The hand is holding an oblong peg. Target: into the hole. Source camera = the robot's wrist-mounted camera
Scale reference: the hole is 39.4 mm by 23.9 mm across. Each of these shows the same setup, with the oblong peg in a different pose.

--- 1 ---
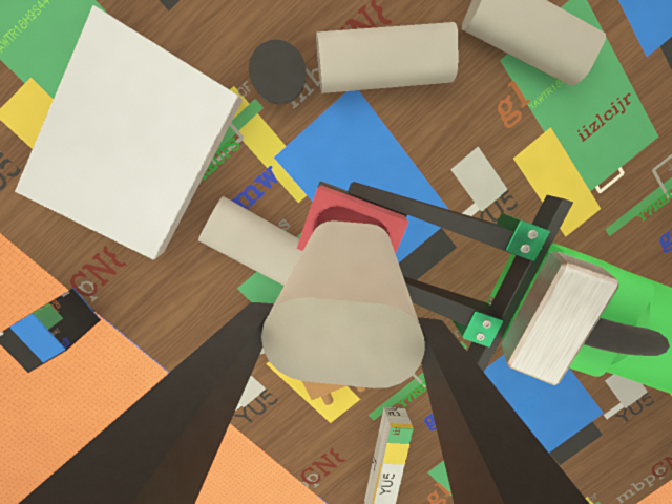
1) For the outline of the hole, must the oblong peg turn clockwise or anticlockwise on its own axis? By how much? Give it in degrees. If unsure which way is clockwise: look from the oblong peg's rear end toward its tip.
clockwise, 15 degrees

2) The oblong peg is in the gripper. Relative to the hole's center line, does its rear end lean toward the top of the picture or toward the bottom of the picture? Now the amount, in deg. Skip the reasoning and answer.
down, 1 degree

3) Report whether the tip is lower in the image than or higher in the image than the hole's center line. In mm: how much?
0.0 mm
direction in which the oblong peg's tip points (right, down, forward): [0.06, -0.26, 0.96]

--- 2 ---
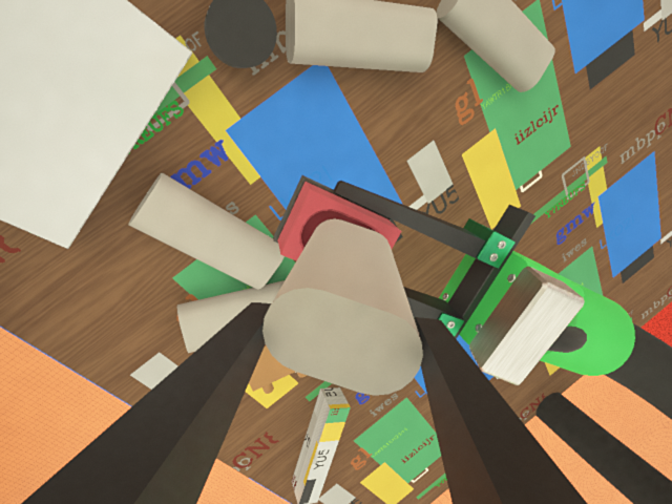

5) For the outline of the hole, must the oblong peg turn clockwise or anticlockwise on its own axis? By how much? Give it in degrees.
clockwise, 8 degrees

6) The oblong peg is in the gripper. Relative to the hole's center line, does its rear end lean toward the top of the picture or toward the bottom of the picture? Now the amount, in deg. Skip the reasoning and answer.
up, 8 degrees

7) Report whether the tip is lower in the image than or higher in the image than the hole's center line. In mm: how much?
higher, 0.1 mm
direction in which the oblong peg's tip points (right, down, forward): [0.06, -0.25, 0.97]

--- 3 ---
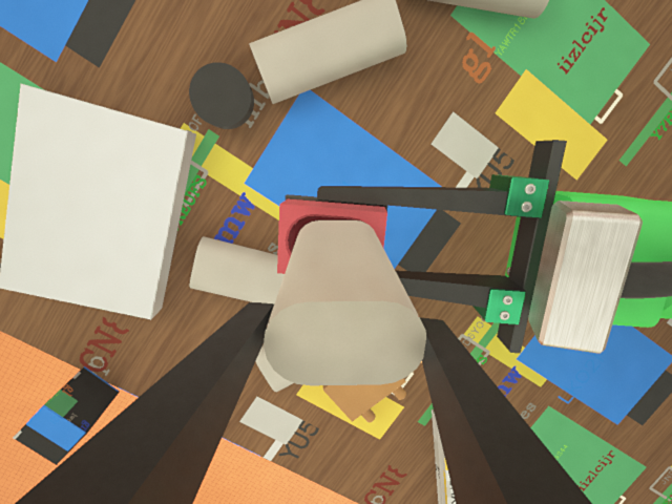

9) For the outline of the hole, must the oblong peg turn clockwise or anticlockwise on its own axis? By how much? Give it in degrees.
clockwise, 4 degrees

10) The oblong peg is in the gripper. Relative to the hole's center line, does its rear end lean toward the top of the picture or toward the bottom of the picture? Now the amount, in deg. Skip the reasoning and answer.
down, 1 degree

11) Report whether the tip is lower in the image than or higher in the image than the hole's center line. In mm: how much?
higher, 0.8 mm
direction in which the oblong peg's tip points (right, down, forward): [-0.02, -0.27, 0.96]

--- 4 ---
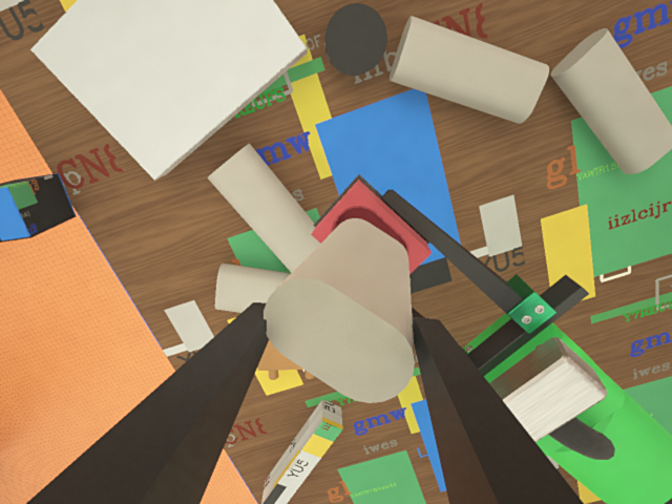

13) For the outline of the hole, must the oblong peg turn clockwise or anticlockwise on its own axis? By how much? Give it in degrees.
clockwise, 10 degrees

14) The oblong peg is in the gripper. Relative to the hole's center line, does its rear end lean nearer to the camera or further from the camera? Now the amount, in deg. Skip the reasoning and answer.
nearer, 4 degrees

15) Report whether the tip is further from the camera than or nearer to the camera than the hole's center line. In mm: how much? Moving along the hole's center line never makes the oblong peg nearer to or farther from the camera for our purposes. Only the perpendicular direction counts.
0.0 mm
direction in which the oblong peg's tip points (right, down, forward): [0.17, -0.23, 0.96]

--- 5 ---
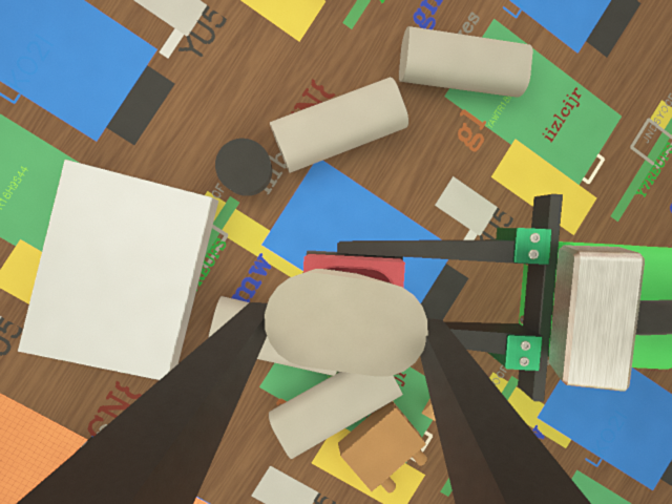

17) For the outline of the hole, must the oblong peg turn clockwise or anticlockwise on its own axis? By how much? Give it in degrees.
anticlockwise, 5 degrees

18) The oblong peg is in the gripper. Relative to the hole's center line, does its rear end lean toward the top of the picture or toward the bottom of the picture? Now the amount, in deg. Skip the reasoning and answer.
up, 6 degrees

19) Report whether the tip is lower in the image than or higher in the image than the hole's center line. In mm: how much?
higher, 1.3 mm
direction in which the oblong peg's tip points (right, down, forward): [-0.02, 0.03, 1.00]

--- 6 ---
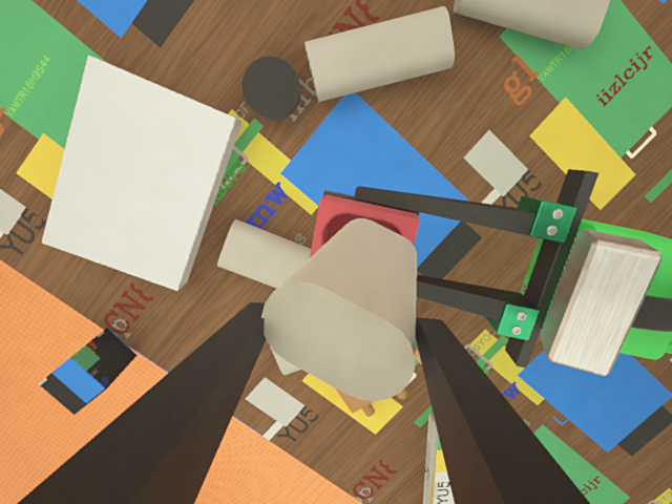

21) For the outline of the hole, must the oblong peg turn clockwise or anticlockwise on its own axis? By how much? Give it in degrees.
anticlockwise, 14 degrees

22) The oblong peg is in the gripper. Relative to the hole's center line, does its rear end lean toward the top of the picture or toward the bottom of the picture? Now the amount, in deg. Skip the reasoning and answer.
0 degrees

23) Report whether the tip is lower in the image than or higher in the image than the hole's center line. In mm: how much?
lower, 0.1 mm
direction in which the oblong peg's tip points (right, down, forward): [0.21, -0.24, 0.95]

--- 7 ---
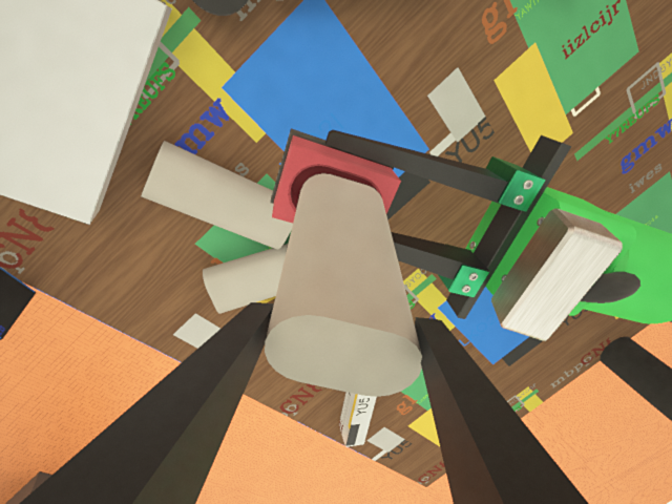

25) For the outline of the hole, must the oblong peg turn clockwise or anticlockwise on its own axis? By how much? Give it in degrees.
clockwise, 2 degrees

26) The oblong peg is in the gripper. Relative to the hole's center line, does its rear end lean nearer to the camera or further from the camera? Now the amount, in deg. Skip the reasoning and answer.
0 degrees

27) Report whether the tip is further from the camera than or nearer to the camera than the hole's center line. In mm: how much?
further, 1.3 mm
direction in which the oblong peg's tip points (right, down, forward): [0.01, -0.51, 0.86]

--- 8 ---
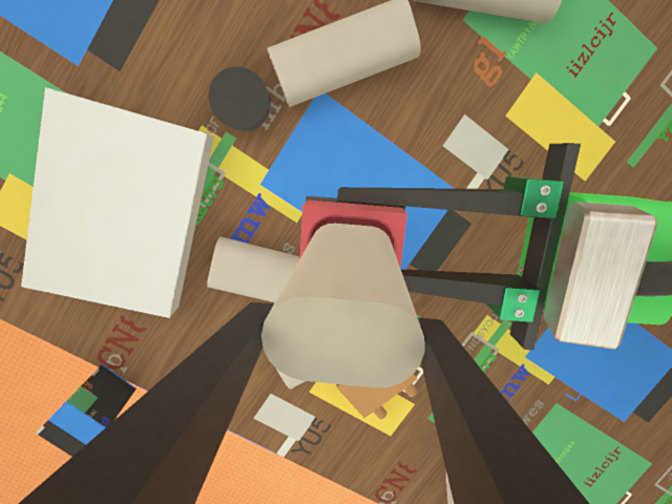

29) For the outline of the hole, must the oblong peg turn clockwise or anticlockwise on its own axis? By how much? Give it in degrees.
0 degrees

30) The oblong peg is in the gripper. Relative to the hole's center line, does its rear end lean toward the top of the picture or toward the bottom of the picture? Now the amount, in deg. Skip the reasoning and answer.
0 degrees

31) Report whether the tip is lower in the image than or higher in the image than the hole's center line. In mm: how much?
0.0 mm
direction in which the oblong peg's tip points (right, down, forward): [0.06, -0.25, 0.97]
